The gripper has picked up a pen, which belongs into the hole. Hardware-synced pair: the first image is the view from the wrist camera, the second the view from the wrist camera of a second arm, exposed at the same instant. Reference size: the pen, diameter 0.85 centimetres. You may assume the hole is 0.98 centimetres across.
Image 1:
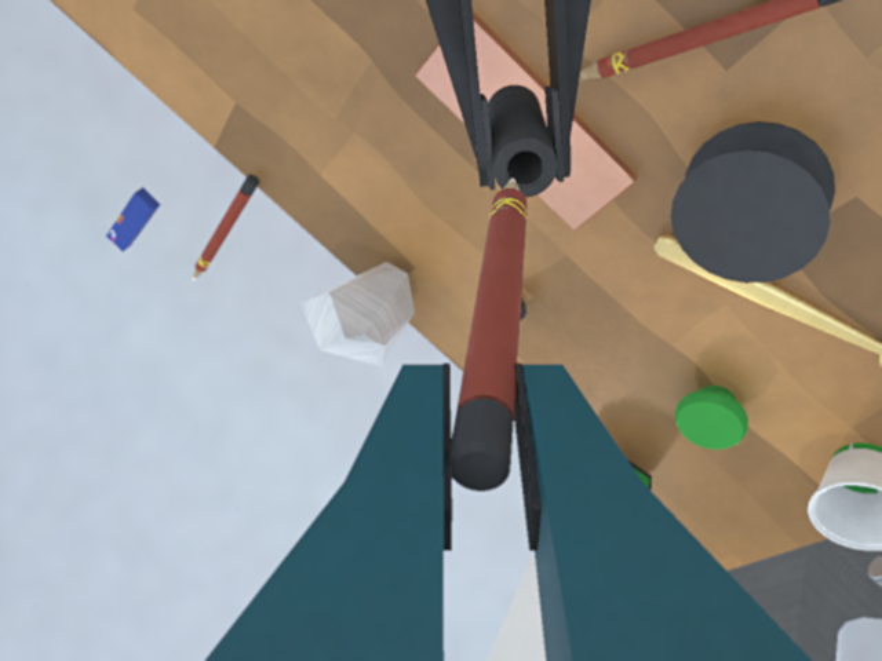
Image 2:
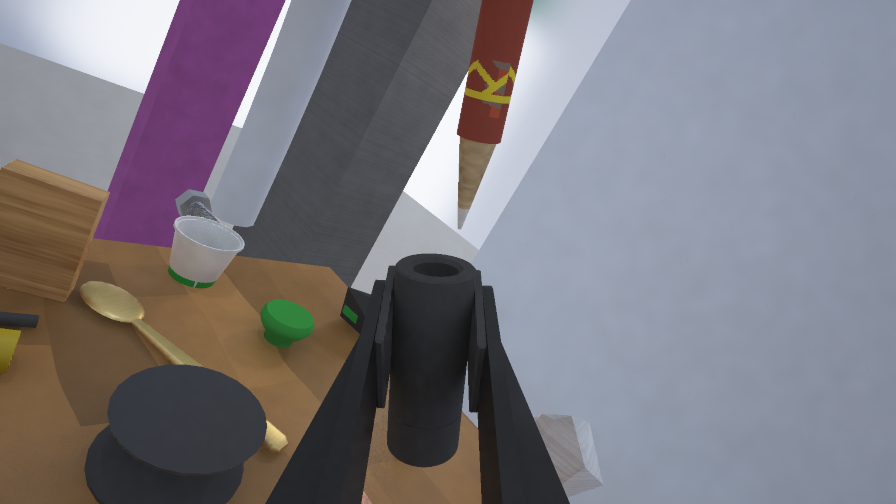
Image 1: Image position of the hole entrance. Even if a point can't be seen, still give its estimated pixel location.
[525, 169]

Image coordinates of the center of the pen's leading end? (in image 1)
[512, 179]

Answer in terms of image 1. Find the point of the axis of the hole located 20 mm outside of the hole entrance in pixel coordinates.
[532, 201]

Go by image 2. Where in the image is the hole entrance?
[436, 266]

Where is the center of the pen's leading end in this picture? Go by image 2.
[459, 228]

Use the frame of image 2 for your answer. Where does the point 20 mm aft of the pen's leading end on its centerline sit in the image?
[480, 130]

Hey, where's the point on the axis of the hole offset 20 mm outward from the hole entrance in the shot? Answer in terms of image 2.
[443, 172]

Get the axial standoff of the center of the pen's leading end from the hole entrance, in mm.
9.1

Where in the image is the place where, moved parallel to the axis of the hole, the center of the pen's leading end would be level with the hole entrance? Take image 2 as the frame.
[455, 270]

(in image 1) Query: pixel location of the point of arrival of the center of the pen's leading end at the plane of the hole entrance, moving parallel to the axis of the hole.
[510, 165]

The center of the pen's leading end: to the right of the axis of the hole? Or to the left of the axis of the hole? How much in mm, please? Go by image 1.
3.9 mm left

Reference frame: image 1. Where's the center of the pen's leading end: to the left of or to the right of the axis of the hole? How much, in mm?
3.9 mm left

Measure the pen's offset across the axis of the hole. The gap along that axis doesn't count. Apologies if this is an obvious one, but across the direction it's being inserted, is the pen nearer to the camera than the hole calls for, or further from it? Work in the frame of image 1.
nearer

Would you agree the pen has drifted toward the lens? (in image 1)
Yes

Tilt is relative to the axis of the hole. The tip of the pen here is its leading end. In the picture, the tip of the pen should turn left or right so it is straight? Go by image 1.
left

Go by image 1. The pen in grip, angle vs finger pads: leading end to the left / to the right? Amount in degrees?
7° right

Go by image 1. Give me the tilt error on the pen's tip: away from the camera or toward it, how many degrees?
Away from the camera, 7°
